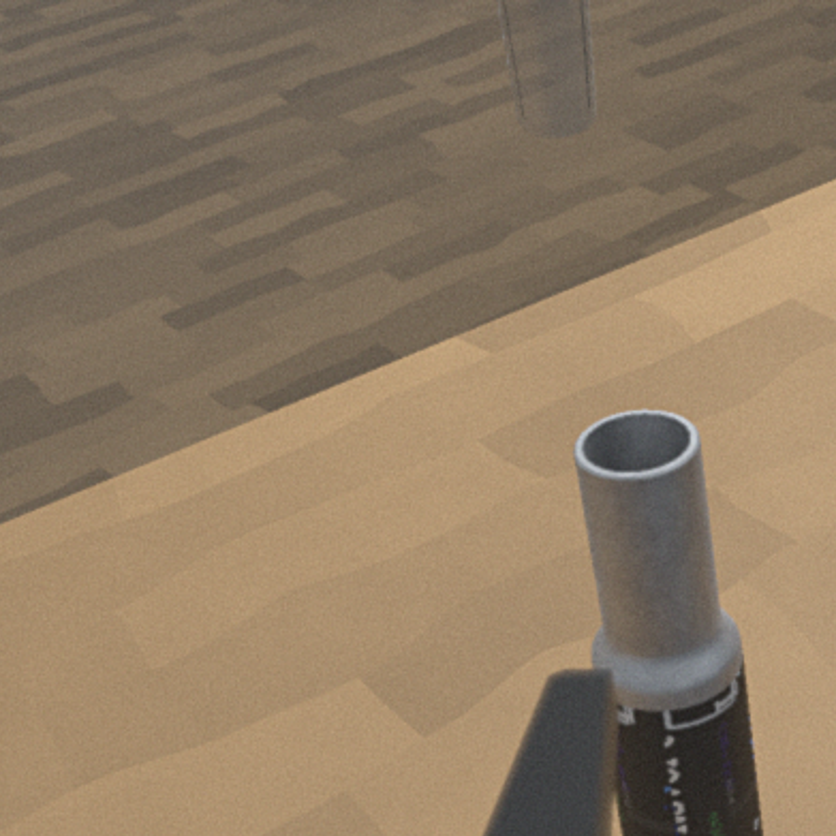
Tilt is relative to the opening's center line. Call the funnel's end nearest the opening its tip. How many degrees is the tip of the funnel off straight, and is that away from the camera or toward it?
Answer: 10°, away from the camera
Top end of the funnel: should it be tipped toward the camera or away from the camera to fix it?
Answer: away
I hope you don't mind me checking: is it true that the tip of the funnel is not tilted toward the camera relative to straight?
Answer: Yes
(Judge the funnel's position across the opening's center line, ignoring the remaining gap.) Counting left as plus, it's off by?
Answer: 4 mm
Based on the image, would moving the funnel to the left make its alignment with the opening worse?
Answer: Yes
